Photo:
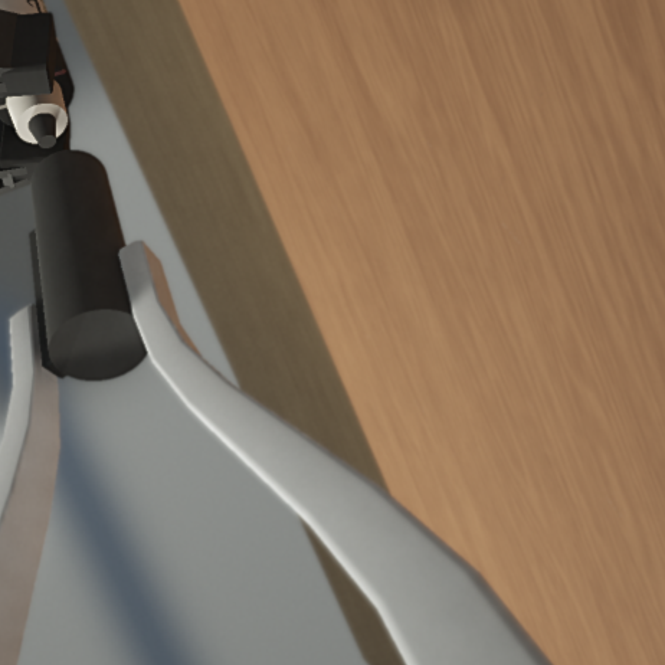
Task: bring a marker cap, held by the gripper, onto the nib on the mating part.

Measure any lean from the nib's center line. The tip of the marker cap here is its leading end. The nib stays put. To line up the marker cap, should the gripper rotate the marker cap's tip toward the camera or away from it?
Rotate the tip 15.0° toward the camera.
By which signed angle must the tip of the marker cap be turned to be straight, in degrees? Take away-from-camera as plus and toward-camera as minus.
-15.0°
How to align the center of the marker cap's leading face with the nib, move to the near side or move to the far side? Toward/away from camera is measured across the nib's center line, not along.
Far side
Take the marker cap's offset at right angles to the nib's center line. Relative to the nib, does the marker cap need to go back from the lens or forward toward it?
Back from the lens, 1.9 mm.
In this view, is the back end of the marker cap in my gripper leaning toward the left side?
Yes
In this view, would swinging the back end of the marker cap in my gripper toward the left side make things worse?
Yes
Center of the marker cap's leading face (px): (69, 182)
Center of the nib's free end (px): (47, 141)
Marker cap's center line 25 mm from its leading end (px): (82, 252)
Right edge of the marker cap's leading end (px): (107, 172)
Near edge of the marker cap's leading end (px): (60, 150)
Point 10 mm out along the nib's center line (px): (56, 171)
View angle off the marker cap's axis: 33.9°
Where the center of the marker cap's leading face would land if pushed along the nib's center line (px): (53, 133)
